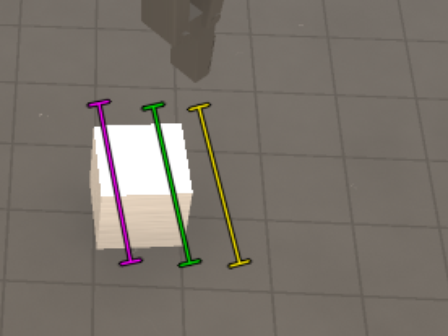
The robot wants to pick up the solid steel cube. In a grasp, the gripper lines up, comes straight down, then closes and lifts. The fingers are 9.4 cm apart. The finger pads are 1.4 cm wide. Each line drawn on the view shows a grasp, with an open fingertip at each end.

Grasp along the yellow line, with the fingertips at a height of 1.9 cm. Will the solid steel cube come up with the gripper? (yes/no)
no
